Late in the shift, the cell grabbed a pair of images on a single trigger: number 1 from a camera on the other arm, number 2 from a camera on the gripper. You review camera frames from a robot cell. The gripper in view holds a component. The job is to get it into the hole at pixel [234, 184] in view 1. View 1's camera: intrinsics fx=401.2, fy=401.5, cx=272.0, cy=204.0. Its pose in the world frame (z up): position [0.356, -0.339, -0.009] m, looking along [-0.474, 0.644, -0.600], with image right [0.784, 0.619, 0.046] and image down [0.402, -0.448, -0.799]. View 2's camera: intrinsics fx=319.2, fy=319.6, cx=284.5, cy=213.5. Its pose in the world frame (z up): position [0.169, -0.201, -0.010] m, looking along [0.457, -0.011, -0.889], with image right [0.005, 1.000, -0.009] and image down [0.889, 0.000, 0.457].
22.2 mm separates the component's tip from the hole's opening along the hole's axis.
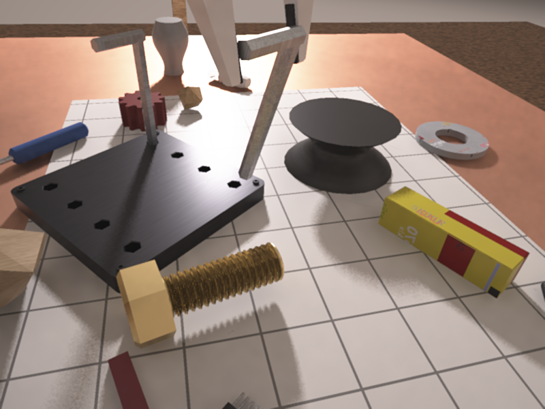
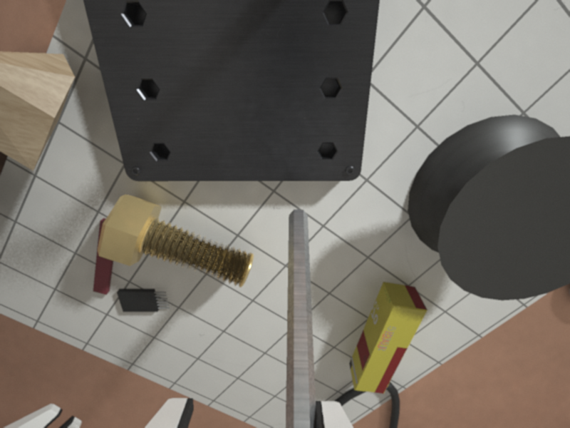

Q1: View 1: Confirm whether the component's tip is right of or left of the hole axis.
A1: right

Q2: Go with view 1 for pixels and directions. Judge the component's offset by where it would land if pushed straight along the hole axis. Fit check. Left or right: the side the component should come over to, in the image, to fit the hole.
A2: Left

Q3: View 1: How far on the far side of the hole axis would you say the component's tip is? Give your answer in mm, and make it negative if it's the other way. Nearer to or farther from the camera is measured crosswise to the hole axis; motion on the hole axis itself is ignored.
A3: -24.2

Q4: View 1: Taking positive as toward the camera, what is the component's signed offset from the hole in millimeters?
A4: +24.2 mm

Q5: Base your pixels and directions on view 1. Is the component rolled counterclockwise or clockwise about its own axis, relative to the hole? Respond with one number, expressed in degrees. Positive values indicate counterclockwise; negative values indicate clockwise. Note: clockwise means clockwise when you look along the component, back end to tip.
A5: -2

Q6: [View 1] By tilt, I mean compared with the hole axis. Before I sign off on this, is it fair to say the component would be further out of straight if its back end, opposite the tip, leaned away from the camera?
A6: No

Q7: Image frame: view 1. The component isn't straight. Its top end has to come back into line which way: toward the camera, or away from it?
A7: away
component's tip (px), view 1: [244, 175]
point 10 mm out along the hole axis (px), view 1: [234, 170]
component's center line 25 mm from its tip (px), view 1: [256, 142]
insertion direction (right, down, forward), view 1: [-0.05, 0.80, 0.60]
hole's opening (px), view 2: [327, 151]
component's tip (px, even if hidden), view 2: [298, 214]
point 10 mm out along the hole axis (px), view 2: [330, 158]
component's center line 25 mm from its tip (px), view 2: [298, 262]
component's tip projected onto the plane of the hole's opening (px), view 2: [297, 193]
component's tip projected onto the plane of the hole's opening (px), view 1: [244, 207]

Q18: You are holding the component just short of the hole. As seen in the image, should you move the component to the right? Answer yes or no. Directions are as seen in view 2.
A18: Yes
